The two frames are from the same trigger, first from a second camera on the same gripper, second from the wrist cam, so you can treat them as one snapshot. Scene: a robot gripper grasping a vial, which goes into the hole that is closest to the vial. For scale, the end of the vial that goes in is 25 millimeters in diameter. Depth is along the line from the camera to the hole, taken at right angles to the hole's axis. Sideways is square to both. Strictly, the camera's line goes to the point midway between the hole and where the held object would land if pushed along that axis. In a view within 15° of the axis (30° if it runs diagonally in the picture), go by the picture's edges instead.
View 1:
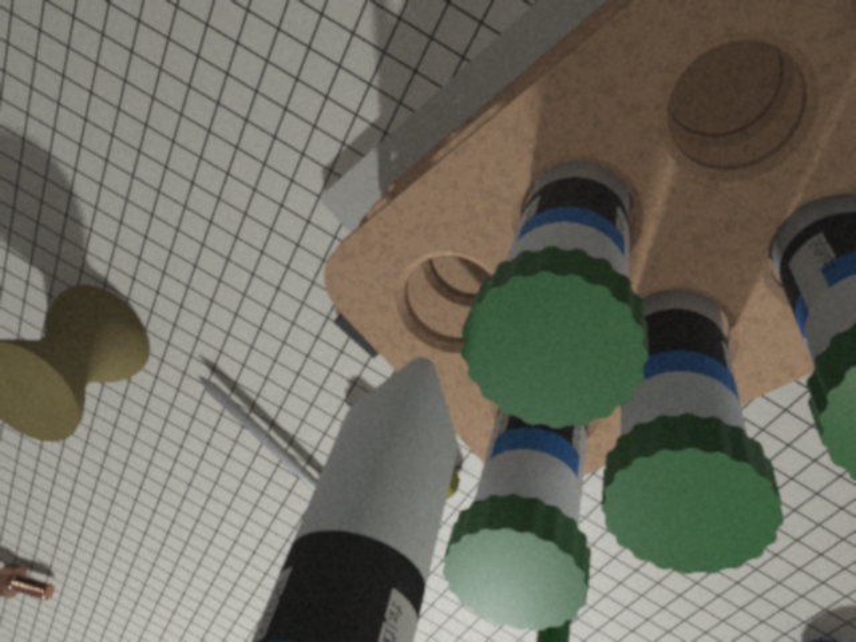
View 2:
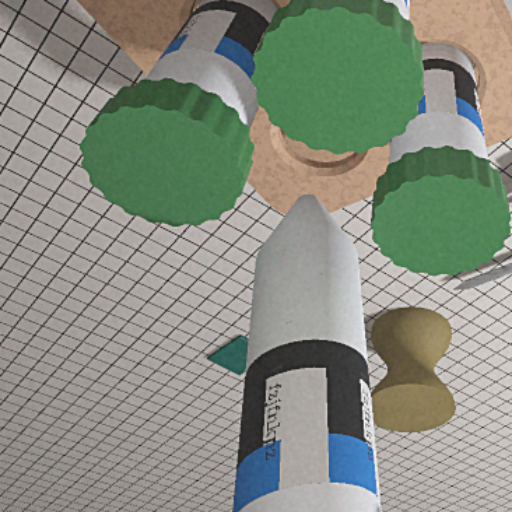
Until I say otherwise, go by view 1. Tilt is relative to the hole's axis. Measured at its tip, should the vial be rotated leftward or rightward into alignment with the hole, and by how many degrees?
Rightward, 4.7°

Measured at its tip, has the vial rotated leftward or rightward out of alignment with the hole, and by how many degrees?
Leftward, 4.7°

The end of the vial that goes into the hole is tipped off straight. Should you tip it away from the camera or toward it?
away
